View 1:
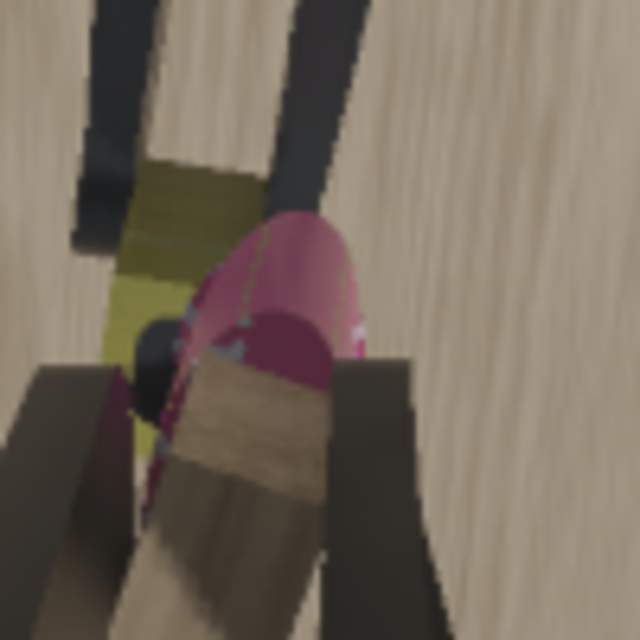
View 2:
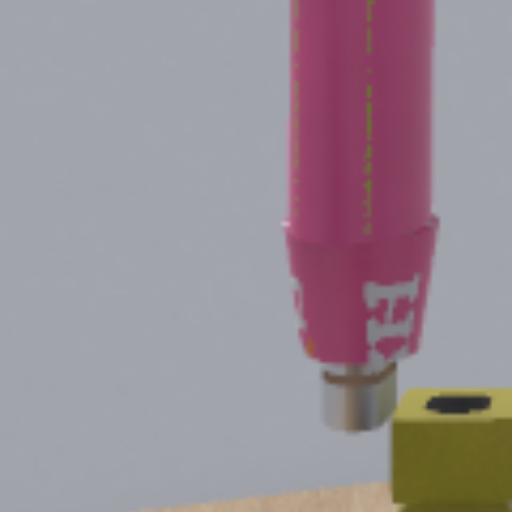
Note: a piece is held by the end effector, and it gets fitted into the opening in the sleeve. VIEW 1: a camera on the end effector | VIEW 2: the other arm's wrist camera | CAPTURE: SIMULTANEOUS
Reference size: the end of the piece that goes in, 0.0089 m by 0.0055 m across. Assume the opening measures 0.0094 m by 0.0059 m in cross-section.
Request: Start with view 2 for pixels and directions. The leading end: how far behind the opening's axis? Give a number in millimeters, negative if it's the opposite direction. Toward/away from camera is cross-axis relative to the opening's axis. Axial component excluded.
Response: -8.6
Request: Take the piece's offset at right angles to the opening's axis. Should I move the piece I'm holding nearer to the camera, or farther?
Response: I should move it farther.
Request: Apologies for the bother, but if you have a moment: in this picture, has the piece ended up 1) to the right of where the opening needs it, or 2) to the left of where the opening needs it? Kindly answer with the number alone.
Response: 2
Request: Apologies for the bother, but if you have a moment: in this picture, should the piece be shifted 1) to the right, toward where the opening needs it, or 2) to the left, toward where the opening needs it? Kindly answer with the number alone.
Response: 1
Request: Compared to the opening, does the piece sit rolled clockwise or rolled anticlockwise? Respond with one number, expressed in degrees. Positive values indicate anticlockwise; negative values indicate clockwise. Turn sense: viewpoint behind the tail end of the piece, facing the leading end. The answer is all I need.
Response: -10
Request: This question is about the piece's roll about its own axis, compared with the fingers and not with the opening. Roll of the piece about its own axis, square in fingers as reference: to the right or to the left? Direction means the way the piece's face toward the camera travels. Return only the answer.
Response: left
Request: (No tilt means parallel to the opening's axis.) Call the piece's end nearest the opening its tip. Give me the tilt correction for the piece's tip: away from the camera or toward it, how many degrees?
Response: Toward the camera, 7°
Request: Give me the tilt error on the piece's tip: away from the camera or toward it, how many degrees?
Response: Away from the camera, 7°
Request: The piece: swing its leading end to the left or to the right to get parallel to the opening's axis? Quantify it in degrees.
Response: 2 degrees right
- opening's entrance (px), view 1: (168, 372)
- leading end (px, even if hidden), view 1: (286, 278)
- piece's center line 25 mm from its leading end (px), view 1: (261, 384)
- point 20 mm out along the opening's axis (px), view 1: (144, 498)
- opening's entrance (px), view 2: (458, 403)
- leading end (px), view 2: (359, 416)
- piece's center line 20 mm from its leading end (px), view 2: (362, 185)
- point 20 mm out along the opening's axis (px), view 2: (453, 184)
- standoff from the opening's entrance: 0.8 mm
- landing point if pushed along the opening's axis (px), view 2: (359, 425)
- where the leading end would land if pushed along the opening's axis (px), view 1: (286, 274)
